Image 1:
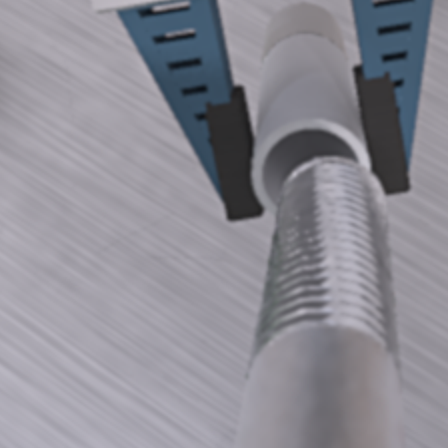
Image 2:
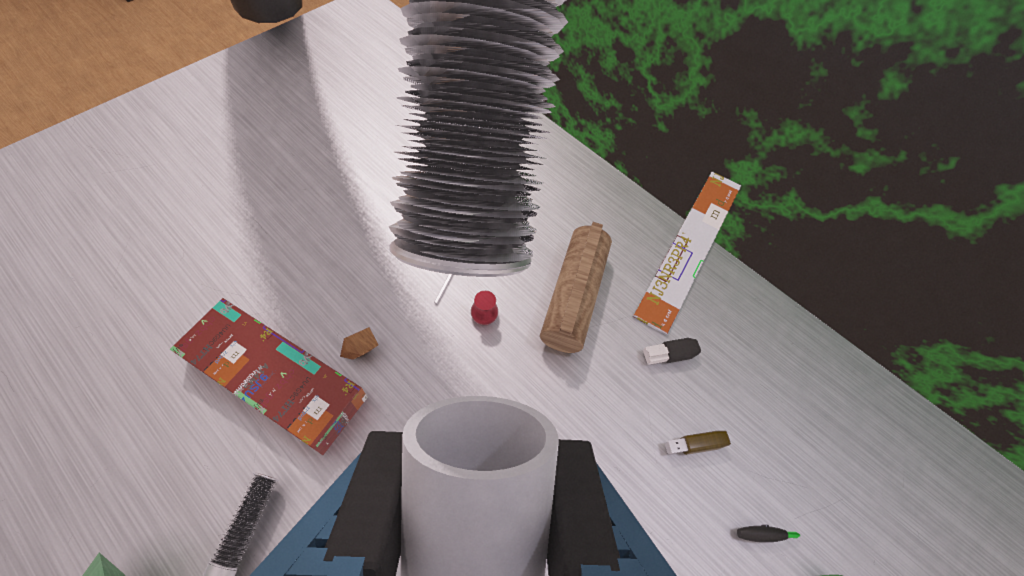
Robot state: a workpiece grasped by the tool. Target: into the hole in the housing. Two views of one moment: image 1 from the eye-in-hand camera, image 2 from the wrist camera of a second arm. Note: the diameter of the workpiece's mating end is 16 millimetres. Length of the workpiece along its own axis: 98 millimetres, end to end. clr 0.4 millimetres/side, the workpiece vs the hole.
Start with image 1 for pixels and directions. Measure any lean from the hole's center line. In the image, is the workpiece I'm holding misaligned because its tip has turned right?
Yes
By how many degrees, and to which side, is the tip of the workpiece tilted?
3° to the right
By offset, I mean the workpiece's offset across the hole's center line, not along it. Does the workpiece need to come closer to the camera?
No.
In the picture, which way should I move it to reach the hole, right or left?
left
